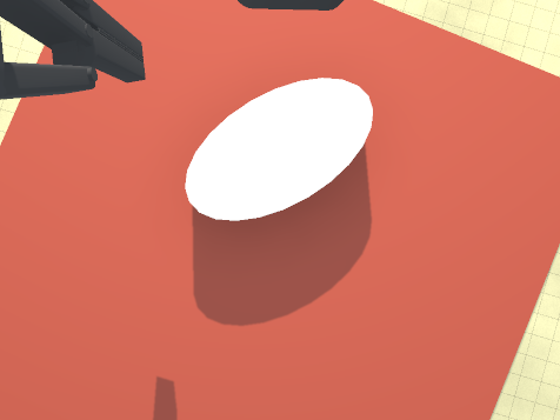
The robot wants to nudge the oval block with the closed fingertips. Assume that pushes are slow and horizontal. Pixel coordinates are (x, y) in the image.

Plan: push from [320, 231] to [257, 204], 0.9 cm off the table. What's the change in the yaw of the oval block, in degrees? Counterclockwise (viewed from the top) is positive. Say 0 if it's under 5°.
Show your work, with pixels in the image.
In the image, it goes mostly left.
The center of mass is at [278, 152].
The push's line passes below the center of mass.
Pushing left, below the center of mass, turns it clockwise.
Answer: -22
